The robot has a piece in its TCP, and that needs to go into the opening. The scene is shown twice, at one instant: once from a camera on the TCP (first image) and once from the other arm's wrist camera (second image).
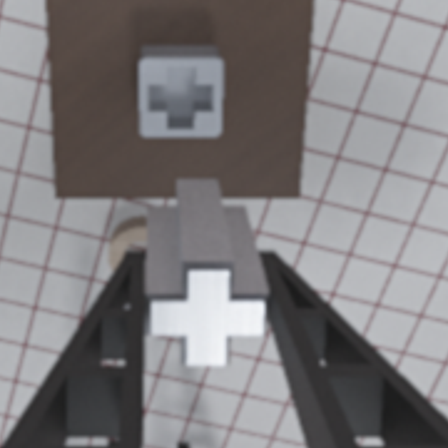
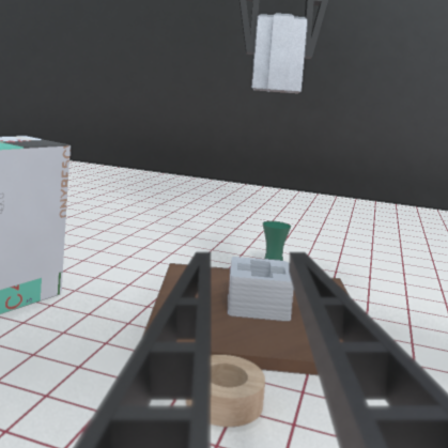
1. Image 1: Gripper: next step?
It's lined up and straight, so guide it straight in.
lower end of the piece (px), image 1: [195, 220]
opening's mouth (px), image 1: [181, 98]
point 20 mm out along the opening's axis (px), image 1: [183, 118]
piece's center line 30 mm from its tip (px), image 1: [204, 298]
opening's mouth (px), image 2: [261, 268]
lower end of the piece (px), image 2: [275, 91]
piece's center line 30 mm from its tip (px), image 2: [280, 29]
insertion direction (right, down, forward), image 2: [-0.08, 1.00, 0.06]
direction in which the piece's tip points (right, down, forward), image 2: [-0.07, 0.99, 0.07]
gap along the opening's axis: 88 mm
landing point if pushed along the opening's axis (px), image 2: [260, 268]
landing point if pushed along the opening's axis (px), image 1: [180, 98]
